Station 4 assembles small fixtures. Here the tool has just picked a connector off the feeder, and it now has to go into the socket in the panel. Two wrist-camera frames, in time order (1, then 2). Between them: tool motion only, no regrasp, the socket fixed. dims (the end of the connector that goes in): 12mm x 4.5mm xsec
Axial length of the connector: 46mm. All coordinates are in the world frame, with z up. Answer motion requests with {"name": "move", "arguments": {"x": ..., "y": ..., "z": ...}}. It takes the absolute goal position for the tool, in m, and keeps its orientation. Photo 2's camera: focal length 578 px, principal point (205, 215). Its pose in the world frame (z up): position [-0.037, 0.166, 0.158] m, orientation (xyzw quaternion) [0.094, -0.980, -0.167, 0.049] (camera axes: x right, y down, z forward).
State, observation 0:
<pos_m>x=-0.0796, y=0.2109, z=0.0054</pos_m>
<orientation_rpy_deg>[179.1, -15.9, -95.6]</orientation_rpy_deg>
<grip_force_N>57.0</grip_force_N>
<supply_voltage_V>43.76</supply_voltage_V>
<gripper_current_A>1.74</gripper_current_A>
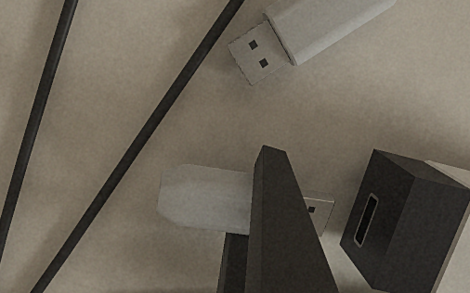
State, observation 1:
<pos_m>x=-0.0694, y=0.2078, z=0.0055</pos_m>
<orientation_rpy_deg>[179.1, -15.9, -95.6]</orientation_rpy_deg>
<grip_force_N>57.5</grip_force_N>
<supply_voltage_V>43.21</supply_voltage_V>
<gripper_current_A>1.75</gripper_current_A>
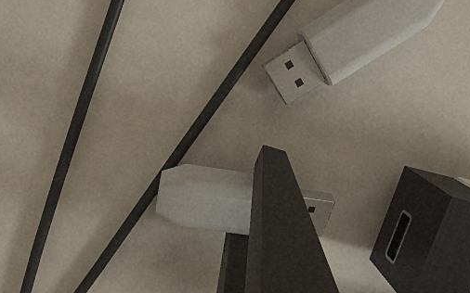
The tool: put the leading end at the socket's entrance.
{"name": "move", "arguments": {"x": -0.0887, "y": 0.2088, "z": 0.0101}}
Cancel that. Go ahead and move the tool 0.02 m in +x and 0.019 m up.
{"name": "move", "arguments": {"x": -0.0494, "y": 0.2078, "z": 0.0245}}
